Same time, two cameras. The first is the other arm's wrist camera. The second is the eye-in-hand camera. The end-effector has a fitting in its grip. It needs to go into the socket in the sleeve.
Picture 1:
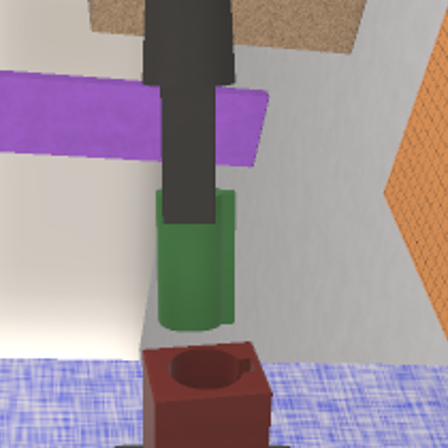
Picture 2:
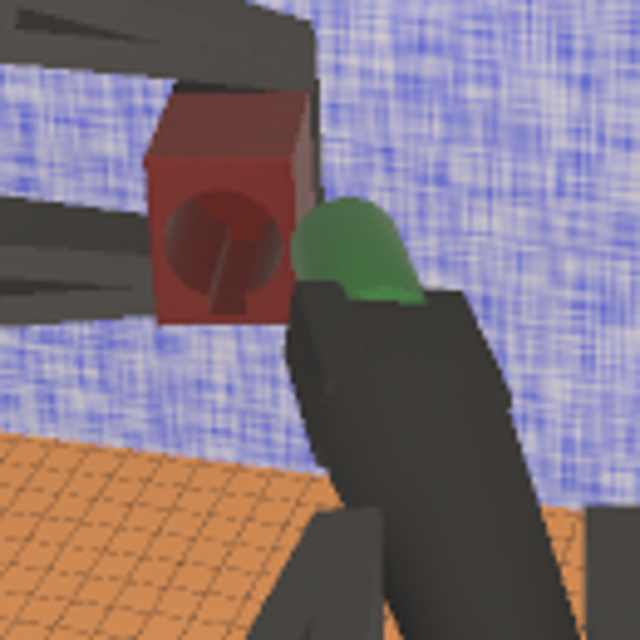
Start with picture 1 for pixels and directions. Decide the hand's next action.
Swing the fitting's back end 12 degrees towards the camera, pivoting on its tip. Turn it 10 degrees counterclockwise, as seen from its back end. Move the fitting 2.2 mm right and 10.2 mm towards the camera. Then push it straight in.
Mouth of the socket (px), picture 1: [205, 368]
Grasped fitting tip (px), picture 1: [191, 322]
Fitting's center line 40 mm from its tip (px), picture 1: [188, 31]
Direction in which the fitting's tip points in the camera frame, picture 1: [0.00, 0.95, 0.31]
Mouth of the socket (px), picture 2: [223, 244]
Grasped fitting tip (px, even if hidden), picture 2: [344, 246]
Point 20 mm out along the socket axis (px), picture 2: [192, 347]
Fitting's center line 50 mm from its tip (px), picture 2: [458, 546]
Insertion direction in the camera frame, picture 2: [-0.01, -0.40, 0.92]
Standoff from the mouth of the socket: 1.1 mm
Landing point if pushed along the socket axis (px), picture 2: [345, 240]
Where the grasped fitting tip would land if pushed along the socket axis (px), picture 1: [190, 328]
